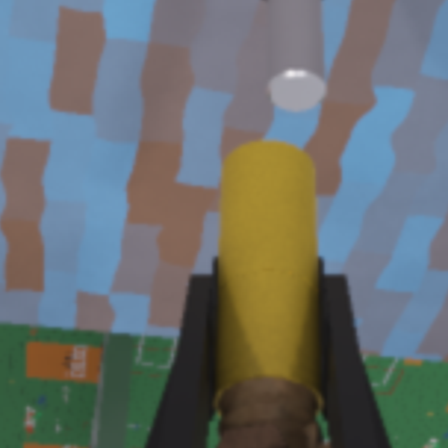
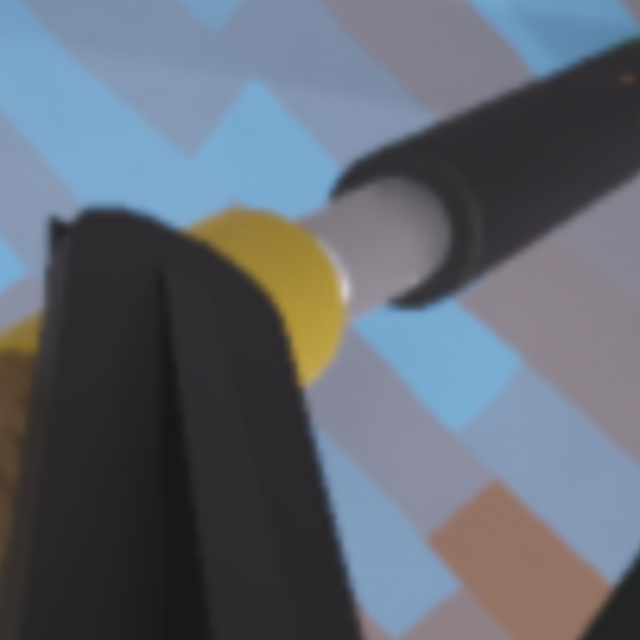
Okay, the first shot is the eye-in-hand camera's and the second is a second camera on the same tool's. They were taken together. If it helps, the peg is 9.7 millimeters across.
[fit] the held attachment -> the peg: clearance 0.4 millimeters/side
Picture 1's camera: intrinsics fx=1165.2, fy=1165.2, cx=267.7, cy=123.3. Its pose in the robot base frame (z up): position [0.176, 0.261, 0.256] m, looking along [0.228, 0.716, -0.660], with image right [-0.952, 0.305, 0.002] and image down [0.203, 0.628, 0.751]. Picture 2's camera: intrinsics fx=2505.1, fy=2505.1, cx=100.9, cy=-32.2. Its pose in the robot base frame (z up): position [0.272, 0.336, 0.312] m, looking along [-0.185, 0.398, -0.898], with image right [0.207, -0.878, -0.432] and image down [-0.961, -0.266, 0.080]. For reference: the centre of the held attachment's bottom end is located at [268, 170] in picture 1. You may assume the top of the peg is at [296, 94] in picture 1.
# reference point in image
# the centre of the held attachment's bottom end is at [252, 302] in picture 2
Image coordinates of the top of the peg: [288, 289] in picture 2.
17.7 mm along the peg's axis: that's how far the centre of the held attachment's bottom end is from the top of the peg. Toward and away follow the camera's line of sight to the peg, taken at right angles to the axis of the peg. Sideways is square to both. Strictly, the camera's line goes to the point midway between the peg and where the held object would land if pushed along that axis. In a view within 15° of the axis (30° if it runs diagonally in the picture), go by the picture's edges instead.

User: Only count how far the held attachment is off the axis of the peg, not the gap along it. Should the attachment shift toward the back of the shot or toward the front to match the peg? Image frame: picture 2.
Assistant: Toward the back
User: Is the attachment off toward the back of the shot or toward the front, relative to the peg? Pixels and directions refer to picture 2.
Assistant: Toward the front
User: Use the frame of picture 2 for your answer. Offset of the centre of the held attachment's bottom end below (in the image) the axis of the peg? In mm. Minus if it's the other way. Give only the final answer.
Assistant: 0
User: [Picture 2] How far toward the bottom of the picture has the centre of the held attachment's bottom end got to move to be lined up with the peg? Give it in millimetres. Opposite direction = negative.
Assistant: 0
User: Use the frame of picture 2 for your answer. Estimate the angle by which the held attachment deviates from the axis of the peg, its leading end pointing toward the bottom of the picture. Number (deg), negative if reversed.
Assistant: -2
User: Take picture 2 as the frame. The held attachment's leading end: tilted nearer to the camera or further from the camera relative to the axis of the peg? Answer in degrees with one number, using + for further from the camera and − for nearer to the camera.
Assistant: +1
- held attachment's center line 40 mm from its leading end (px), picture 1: [268, 403]
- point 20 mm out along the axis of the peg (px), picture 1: [298, 190]
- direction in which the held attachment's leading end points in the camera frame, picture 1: [0.00, -0.72, 0.70]
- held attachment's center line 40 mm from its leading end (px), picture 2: [22, 456]
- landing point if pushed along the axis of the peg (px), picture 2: [336, 257]
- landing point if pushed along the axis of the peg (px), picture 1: [267, 85]
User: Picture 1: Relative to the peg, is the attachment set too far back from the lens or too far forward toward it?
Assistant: Too far forward toward the lens, 2 mm.
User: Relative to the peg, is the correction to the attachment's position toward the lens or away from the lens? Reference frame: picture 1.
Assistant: Away from the lens
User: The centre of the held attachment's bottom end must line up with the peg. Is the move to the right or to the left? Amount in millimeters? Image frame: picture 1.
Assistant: right, 5 mm
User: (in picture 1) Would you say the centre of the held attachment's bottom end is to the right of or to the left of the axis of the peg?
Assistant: left
